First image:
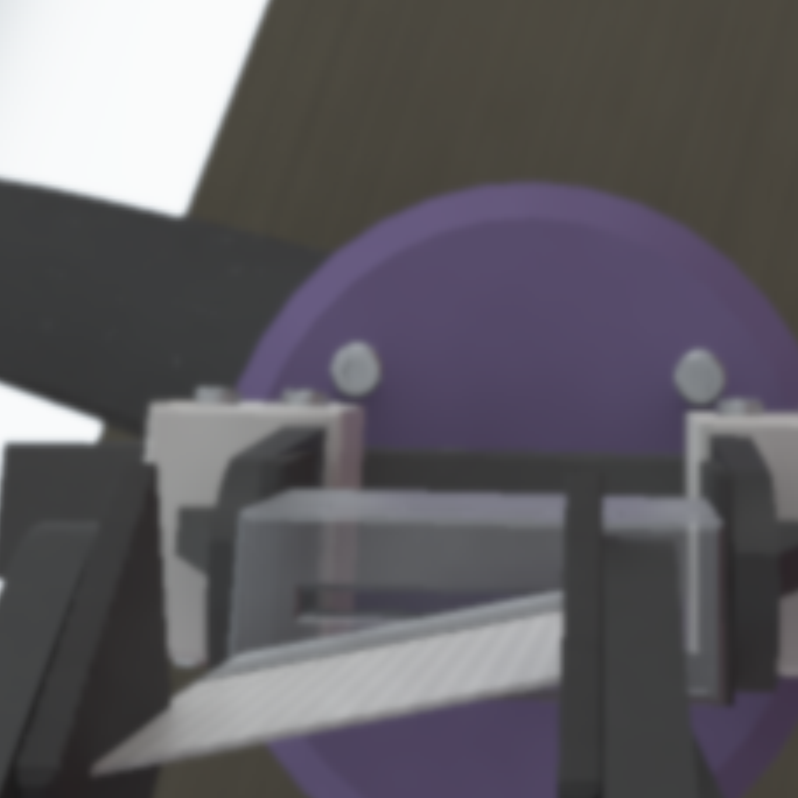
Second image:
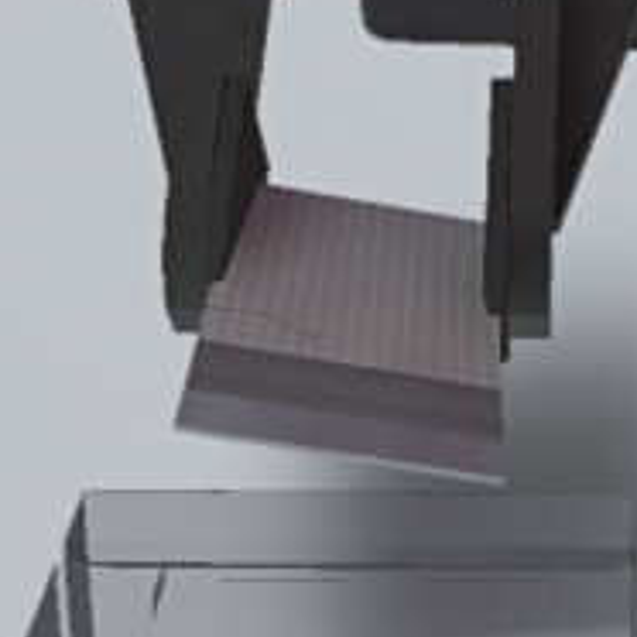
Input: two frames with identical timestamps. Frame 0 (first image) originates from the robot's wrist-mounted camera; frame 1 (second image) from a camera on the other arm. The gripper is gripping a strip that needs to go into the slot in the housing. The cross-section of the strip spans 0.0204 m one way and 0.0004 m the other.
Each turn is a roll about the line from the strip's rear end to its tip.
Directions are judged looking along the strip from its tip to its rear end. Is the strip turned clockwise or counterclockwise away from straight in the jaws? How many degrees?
12° clockwise
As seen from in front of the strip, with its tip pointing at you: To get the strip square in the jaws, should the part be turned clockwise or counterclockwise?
counterclockwise
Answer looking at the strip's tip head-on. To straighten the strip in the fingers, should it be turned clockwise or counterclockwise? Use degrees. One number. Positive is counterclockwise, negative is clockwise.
12
